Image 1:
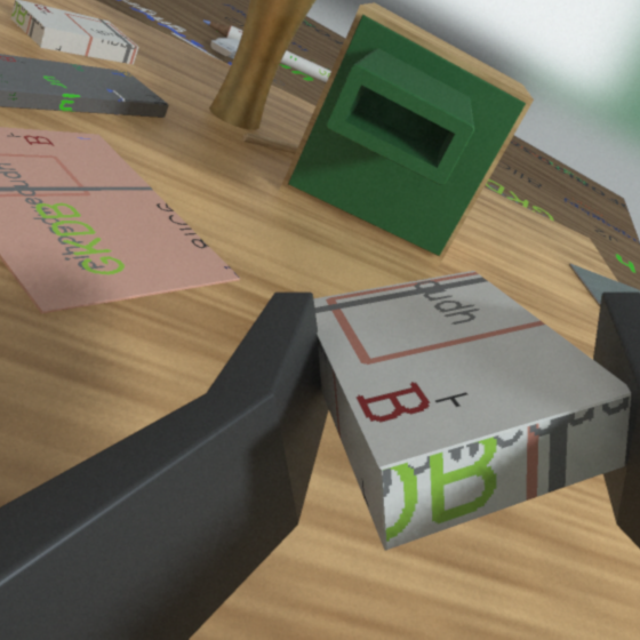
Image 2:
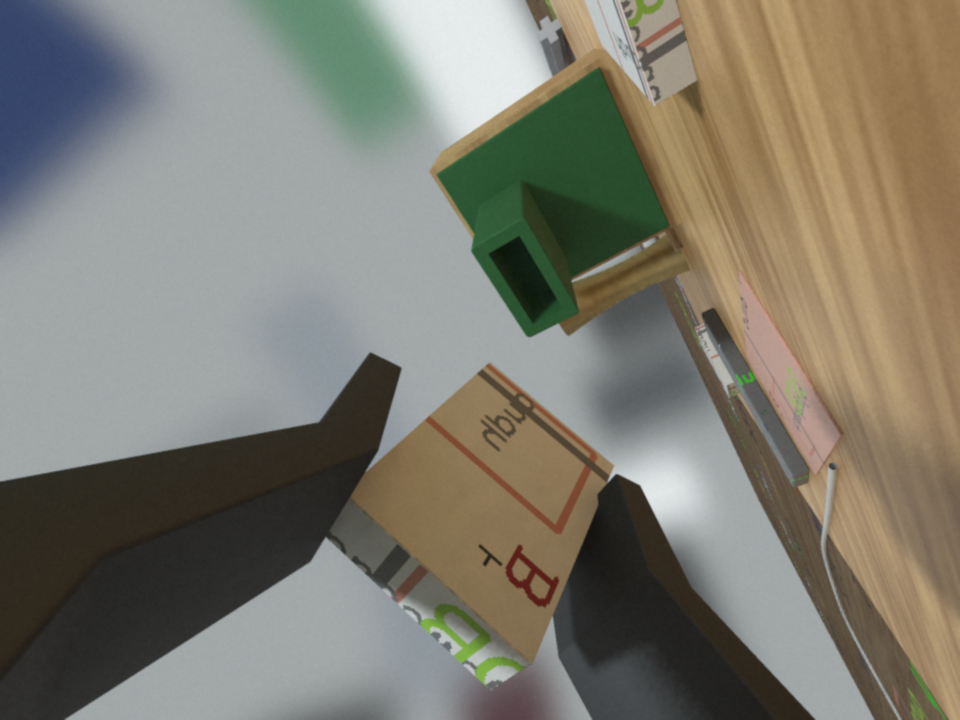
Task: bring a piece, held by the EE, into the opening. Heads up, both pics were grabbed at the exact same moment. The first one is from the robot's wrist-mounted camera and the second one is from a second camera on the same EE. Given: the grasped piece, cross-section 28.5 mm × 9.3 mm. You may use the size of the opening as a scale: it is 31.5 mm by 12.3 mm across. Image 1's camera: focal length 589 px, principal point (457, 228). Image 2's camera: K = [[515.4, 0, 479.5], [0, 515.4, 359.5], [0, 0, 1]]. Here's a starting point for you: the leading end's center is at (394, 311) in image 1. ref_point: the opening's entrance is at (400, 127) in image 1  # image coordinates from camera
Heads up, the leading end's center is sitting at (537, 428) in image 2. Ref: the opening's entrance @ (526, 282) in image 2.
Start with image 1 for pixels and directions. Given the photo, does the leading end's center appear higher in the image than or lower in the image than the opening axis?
Lower

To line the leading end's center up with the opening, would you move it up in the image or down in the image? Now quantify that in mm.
9.7 mm up

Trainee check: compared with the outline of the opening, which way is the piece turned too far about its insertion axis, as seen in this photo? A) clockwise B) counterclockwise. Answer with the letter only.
B

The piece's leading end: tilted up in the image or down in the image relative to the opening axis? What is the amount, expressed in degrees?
5 degrees down

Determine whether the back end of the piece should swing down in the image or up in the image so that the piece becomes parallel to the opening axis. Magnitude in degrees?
5 degrees down

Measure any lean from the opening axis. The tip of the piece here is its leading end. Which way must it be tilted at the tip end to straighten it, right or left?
right

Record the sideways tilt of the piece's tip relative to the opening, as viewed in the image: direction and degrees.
Left, 23°

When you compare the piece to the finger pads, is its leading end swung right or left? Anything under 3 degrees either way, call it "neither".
Left

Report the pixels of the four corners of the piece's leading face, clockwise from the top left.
(301, 300), (473, 270), (474, 320), (307, 355)

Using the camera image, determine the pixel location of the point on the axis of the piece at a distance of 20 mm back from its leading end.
(440, 369)

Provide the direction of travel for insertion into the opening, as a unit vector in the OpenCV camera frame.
[0.00, -0.37, 0.93]

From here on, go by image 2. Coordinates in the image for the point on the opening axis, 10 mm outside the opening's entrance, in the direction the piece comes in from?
(527, 294)

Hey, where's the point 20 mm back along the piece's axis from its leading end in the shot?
(491, 491)

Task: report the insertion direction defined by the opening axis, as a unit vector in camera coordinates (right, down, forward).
[0.05, -0.53, 0.85]

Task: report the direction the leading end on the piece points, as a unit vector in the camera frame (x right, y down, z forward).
[0.44, -0.37, 0.82]

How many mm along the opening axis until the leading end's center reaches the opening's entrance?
93.9 mm

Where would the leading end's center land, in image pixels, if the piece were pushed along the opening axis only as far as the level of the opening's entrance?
(525, 249)

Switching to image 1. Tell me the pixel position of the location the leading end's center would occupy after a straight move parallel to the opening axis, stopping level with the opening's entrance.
(423, 158)
